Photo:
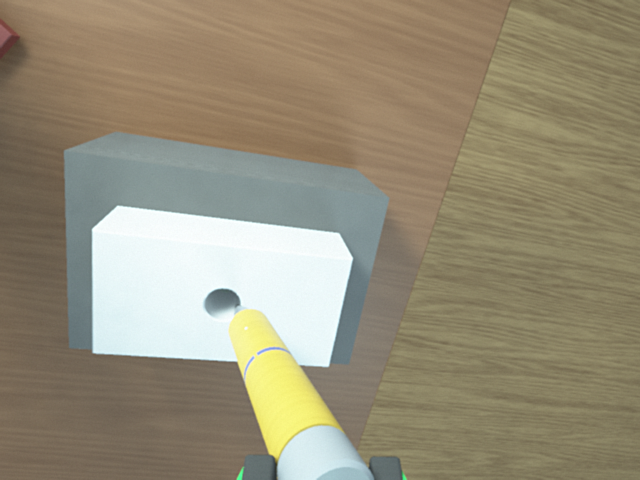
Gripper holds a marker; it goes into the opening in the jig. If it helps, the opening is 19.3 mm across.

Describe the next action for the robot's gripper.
Tilt the marker's tail end 8.7° left and 13.9° farther from the camera, pivoting on its leading end. Shift the marker 7.7 mm left and 3.0 mm farther from the camera. Then guide it straight in.

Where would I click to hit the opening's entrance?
[222, 305]

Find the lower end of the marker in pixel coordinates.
[237, 305]

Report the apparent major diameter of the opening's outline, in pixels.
37 px

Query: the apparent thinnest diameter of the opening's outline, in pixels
32 px

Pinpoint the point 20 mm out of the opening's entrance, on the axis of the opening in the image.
[219, 325]

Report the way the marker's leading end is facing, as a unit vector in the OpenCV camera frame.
[-0.33, -0.13, 0.94]

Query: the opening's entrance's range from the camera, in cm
22.8 cm

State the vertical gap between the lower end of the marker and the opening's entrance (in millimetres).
4.7 mm

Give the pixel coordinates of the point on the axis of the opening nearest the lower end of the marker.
[222, 309]

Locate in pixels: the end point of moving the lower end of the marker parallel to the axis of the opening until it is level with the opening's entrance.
[238, 301]
